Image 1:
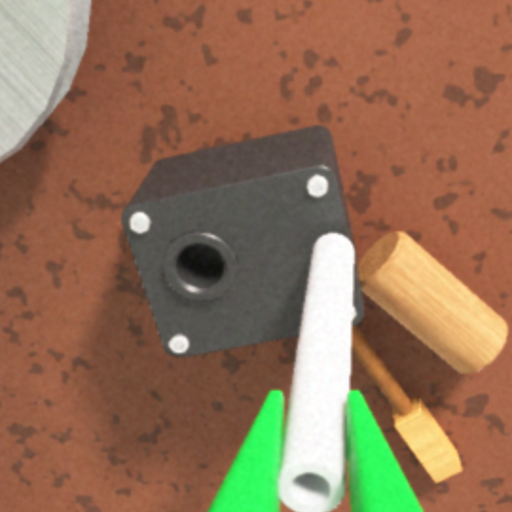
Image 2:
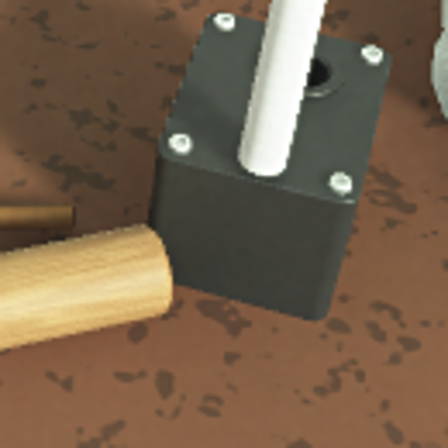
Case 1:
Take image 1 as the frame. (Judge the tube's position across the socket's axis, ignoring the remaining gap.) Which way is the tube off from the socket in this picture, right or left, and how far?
Right, 37.5 mm
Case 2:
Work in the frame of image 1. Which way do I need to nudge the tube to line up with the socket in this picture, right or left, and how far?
Left, 37.5 mm
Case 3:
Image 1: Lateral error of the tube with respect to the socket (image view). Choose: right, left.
Right
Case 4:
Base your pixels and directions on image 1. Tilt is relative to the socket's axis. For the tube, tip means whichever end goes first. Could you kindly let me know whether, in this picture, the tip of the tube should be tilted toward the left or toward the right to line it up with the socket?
The tip should be tilted toward the left.
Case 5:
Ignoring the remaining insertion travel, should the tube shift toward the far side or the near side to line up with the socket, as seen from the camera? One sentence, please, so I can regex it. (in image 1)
It should shift toward the far side.
